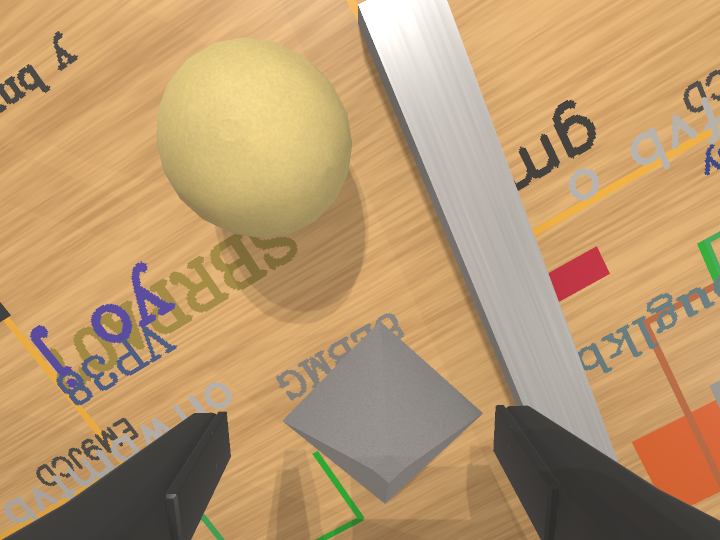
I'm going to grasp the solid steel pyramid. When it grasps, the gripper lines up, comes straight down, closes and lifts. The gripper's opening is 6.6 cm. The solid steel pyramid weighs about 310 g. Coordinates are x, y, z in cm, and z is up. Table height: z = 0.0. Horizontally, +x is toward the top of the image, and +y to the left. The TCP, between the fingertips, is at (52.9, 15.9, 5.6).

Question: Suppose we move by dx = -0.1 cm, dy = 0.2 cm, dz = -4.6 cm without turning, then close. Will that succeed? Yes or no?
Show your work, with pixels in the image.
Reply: Open fingertips: (263, 360) and (443, 356)
Their height above the table: 1.0 cm
Way in: clear.
The fingers overlap it by 0.3 cm from their tips.
They meet a corner or a slope.
That's too steep for friction to hold.
Answer: No
